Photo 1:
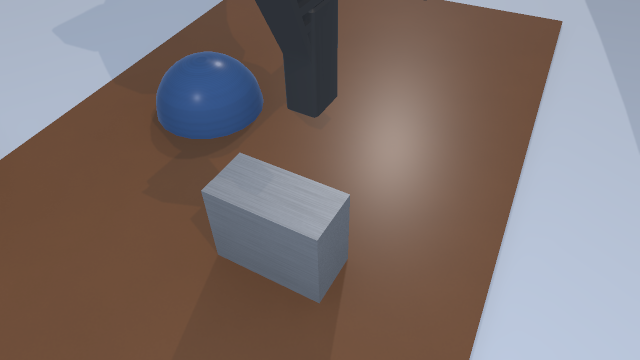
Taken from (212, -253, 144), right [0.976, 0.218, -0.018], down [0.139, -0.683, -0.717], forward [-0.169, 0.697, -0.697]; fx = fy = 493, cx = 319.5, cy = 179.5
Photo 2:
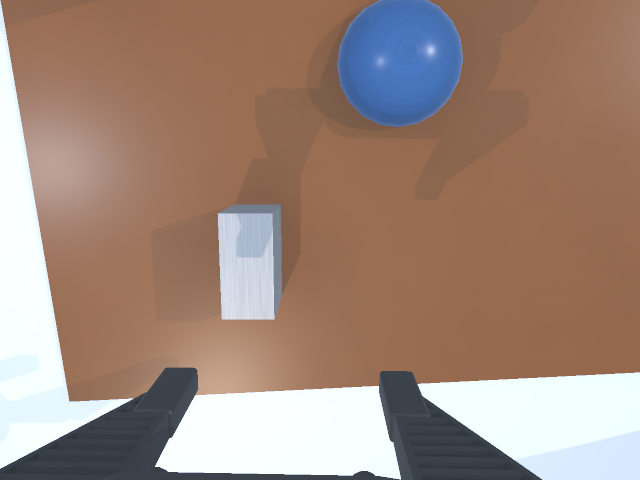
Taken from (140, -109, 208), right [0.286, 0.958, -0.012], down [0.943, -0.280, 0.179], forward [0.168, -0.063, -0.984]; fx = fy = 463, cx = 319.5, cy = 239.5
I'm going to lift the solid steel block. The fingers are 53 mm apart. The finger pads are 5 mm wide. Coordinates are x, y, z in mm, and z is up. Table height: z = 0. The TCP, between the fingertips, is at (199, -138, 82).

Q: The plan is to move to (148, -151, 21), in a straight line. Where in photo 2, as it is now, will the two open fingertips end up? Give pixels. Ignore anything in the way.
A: (167, 203) and (298, 204)

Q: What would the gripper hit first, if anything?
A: Nothing

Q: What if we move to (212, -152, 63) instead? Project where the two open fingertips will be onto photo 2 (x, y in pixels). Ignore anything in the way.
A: (188, 394) and (344, 397)

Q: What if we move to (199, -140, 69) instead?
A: (204, 361) and (369, 364)
